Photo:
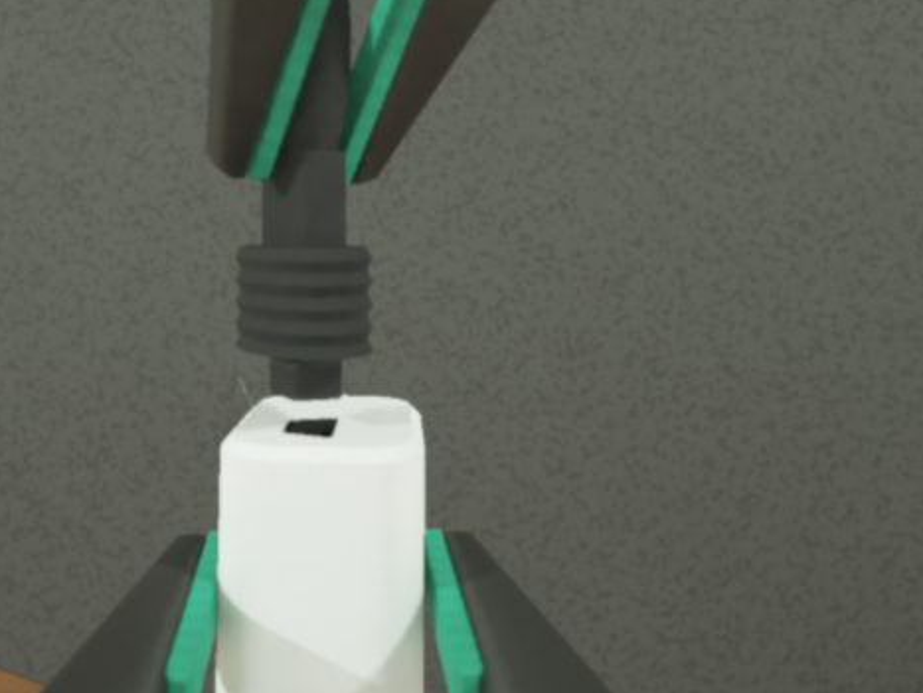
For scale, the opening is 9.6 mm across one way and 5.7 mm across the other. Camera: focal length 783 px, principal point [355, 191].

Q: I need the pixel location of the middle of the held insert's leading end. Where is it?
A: [302, 394]
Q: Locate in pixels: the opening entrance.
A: [310, 426]
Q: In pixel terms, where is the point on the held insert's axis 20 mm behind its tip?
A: [302, 214]
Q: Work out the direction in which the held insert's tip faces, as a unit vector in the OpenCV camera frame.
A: [0.00, 1.00, -0.04]
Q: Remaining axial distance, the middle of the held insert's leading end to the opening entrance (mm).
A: 3.3 mm
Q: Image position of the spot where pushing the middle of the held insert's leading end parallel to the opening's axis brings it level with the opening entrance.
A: [301, 424]
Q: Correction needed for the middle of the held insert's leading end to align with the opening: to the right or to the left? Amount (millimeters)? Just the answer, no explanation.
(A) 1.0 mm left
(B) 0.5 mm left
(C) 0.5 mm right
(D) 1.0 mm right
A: D
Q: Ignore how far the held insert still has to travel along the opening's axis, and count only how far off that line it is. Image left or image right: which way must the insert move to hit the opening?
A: Image right
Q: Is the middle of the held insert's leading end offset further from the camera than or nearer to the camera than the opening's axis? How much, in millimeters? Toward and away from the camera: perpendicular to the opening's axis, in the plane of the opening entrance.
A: 1.1 mm further
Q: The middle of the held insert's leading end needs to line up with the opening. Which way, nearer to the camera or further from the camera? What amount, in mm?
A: 1.1 mm nearer
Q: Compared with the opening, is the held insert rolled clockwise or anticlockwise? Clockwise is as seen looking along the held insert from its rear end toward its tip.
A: anticlockwise
